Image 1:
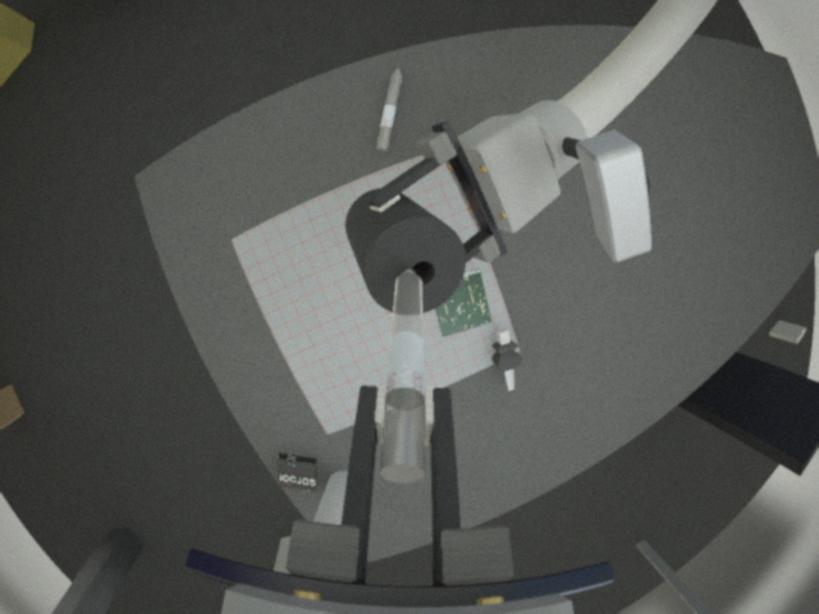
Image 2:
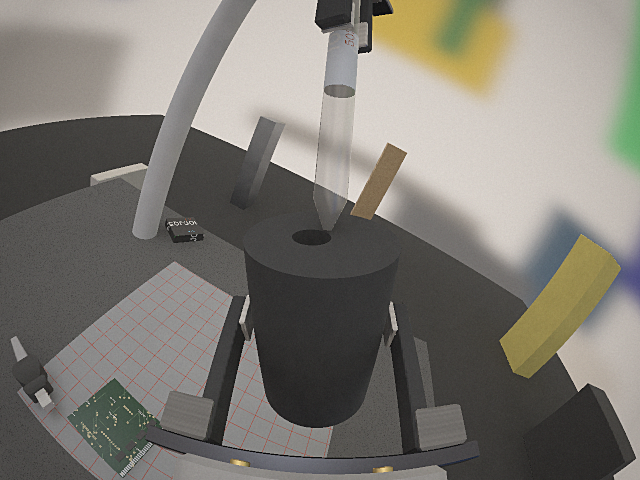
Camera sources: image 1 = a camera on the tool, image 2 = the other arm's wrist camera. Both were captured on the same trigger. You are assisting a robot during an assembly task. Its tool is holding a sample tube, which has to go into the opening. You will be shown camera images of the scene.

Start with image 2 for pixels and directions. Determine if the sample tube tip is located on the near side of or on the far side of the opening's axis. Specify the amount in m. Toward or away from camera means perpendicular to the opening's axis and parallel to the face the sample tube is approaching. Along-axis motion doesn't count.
0.006 m to the far side

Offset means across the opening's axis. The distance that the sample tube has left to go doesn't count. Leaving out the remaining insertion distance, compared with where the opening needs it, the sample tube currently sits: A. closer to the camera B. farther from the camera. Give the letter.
B

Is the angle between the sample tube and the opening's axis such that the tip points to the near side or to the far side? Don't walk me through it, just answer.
near side

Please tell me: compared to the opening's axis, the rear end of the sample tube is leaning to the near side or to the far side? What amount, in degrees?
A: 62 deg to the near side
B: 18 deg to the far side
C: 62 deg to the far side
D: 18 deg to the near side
B

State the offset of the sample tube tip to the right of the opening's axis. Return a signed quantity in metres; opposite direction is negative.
0.006

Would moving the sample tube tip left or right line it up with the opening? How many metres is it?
0.006 m left

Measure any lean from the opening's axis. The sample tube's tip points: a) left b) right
a

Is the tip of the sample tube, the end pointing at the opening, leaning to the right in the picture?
No
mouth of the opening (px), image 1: (422, 273)
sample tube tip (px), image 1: (409, 271)
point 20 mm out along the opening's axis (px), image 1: (435, 289)
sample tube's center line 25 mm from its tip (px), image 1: (408, 299)
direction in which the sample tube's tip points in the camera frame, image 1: [0.02, -0.59, 0.80]
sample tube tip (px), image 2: (327, 230)
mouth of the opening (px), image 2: (311, 236)
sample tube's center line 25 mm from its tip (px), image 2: (333, 162)
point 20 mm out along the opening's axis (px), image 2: (313, 180)
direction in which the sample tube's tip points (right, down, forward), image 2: [-0.09, 0.99, 0.11]
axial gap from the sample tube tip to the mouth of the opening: 0.001 m
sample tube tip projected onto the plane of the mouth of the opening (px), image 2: (327, 231)
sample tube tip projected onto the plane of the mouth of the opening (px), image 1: (408, 271)
